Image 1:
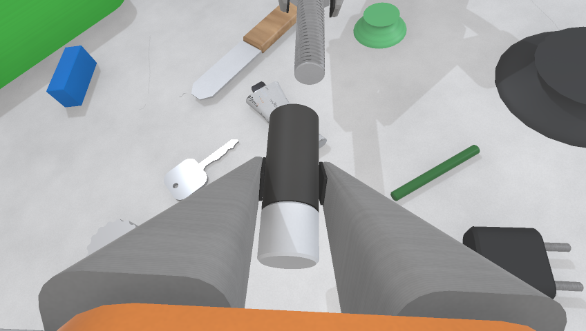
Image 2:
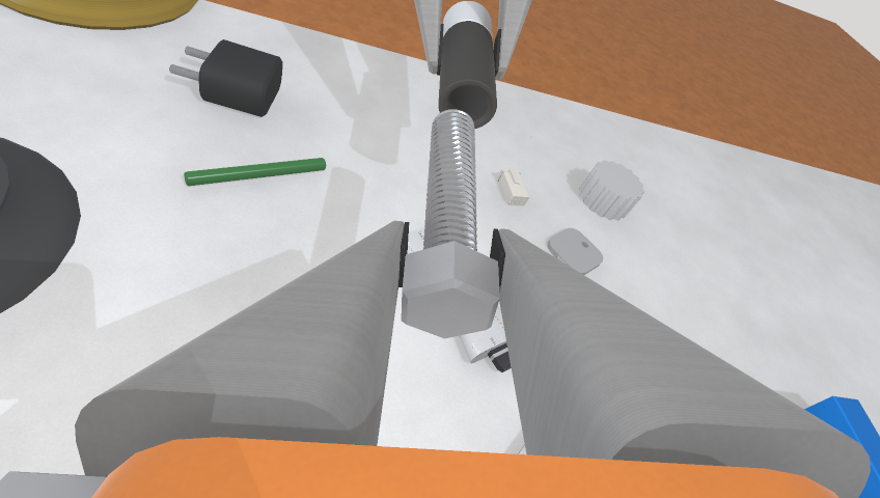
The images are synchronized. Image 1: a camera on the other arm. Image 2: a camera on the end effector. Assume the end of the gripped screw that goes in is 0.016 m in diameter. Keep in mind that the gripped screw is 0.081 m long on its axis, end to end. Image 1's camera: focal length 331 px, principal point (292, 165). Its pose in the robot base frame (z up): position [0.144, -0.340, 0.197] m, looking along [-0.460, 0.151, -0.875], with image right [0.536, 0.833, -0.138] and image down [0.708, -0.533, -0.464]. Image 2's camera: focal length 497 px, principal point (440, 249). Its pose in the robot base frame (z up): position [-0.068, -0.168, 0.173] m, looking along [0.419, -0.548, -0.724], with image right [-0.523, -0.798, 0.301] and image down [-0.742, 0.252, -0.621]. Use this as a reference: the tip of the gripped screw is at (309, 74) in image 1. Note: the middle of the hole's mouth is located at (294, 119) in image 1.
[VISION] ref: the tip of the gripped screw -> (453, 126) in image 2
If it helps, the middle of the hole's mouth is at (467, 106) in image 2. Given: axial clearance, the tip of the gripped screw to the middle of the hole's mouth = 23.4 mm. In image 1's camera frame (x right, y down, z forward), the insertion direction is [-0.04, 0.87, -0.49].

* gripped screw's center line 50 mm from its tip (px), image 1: (310, 11)
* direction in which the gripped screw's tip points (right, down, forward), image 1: [-0.04, 0.87, -0.49]
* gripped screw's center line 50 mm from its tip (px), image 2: (450, 228)
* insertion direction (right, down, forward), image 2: [0.03, -0.77, 0.64]
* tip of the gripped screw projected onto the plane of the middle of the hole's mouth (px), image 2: (454, 90)
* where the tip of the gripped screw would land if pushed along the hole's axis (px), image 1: (308, 111)
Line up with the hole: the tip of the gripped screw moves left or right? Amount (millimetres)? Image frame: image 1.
left, 6.9 mm
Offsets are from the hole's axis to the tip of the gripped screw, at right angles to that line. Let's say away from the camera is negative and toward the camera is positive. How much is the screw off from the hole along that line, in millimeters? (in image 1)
+6.3 mm
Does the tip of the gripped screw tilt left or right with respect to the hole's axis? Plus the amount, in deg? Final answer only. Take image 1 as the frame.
0°
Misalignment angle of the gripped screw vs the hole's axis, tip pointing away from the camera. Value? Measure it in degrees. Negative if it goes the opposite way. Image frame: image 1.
0
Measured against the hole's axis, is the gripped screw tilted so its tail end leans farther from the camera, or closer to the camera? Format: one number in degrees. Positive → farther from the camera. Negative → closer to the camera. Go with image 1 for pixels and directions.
0
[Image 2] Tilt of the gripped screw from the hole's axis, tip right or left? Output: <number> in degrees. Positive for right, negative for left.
0
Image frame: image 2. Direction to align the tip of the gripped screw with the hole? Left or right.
right
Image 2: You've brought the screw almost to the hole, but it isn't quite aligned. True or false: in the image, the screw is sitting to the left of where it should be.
True
